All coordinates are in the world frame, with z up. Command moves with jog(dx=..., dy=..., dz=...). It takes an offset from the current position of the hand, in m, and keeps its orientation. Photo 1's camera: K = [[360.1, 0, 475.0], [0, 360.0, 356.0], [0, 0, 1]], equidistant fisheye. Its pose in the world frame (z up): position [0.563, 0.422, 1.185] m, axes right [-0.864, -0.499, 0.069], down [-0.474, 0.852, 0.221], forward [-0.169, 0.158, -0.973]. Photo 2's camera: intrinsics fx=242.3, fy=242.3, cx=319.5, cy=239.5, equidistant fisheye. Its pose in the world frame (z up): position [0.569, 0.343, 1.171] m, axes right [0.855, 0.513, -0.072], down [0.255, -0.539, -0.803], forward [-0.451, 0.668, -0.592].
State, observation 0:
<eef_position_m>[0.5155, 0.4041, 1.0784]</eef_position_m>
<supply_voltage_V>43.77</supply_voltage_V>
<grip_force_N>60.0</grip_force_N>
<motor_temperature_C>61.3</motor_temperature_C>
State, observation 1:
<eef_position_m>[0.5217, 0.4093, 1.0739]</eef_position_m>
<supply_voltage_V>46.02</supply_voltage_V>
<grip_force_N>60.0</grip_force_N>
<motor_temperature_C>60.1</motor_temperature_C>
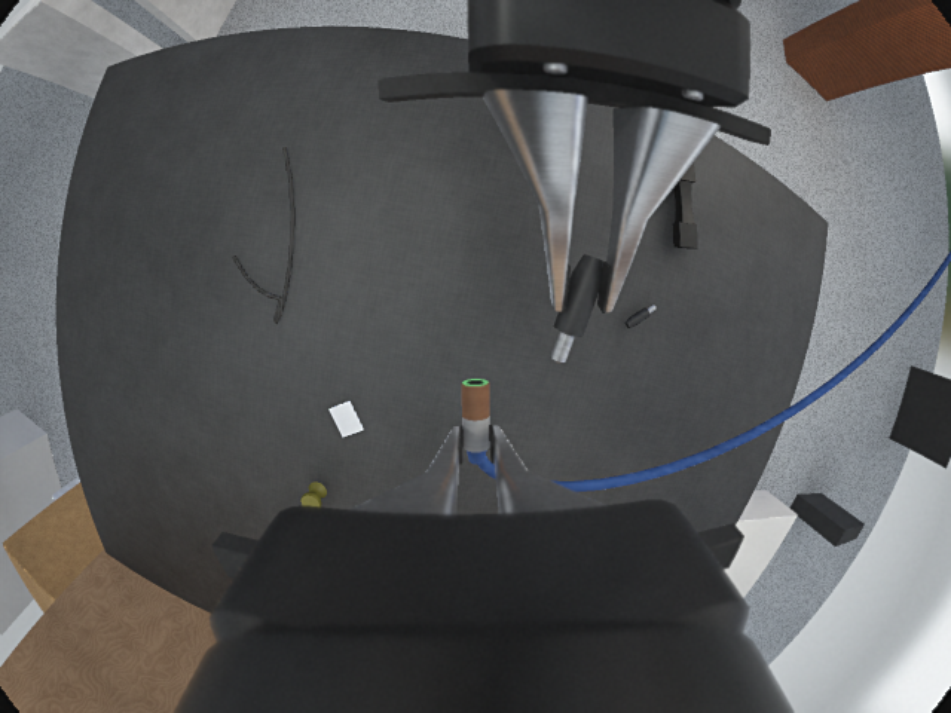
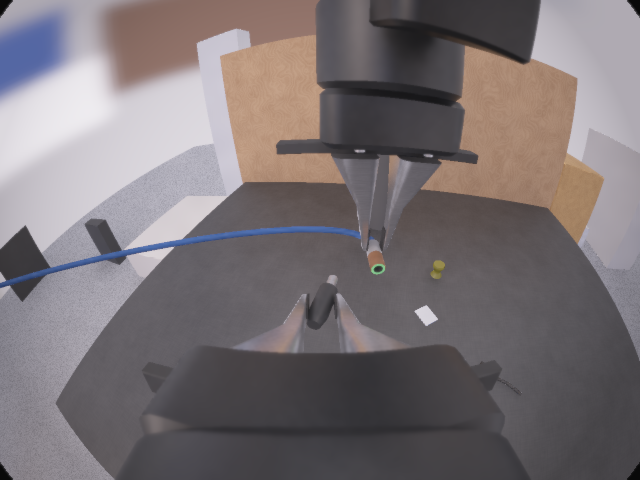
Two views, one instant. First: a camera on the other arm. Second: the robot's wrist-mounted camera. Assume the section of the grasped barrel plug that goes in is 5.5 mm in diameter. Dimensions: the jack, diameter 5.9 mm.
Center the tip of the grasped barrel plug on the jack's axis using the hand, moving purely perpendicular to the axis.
jog(dx=0.0238, dy=0.0142, dz=-0.0022)
